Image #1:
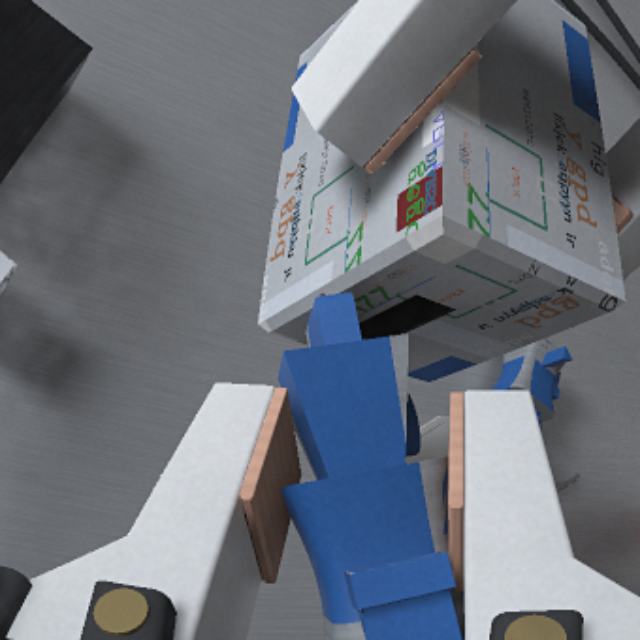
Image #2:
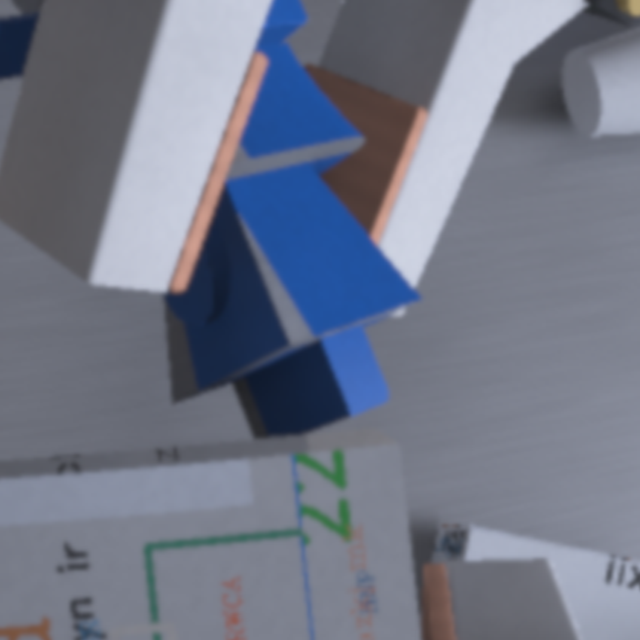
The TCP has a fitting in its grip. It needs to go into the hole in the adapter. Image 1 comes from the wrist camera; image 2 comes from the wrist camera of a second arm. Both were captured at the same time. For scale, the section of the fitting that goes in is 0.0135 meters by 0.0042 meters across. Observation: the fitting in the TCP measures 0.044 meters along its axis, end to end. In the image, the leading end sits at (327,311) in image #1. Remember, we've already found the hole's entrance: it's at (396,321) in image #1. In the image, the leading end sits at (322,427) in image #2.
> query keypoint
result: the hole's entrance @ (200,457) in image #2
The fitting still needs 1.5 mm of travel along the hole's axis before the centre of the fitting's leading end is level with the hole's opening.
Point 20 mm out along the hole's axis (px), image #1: (391,477)
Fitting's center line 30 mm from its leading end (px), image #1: (379,563)
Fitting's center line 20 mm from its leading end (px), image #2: (231,197)
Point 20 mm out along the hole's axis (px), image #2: (178,210)
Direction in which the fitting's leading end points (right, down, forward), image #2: [0.37, 0.92, -0.13]
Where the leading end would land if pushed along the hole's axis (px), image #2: (325,446)
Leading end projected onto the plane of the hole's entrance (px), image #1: (328,299)
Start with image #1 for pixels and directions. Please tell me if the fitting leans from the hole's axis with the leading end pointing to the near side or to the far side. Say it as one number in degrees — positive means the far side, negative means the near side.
-8
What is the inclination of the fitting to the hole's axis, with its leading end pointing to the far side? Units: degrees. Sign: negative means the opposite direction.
-8
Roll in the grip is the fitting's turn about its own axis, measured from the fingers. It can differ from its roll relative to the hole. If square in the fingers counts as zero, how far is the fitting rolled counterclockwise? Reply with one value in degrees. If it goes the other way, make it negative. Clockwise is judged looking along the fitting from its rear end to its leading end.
-16
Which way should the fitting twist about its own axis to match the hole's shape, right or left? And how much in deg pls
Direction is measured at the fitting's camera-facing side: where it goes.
Right, 28°
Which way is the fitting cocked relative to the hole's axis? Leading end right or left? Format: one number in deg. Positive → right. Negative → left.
-14
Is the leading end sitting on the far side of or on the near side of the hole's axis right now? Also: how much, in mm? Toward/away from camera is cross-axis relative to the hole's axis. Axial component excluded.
Near side, 5.2 mm
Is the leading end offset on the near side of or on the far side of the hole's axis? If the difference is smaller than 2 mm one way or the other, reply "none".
Near side
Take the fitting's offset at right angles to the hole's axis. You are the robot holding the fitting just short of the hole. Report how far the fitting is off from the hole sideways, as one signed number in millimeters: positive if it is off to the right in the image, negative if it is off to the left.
-8.5 mm
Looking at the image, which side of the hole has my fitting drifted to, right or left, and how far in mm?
Left, 8.5 mm
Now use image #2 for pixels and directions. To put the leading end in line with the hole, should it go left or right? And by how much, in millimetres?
Left, 9.8 mm
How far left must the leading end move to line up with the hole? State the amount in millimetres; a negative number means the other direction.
9.8
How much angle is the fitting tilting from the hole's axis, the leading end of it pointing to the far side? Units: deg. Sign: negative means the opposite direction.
3
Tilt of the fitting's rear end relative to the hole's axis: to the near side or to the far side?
Near side
